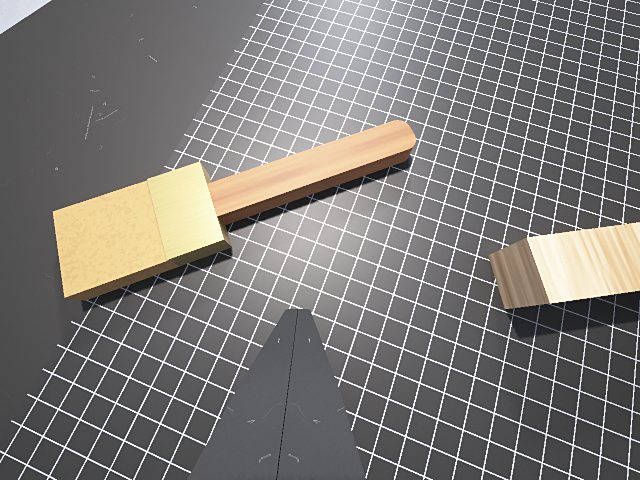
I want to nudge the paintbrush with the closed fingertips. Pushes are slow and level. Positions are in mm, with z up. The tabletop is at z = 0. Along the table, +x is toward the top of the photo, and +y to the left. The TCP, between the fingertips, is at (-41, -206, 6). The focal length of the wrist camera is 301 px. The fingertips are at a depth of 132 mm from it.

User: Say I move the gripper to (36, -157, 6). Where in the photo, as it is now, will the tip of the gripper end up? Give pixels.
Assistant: (207, 160)

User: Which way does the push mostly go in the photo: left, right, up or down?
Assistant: up

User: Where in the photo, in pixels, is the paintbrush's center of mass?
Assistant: (217, 204)

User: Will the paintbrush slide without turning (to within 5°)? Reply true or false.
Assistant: false

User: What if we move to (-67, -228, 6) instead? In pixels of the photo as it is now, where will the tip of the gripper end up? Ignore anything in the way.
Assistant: (351, 379)
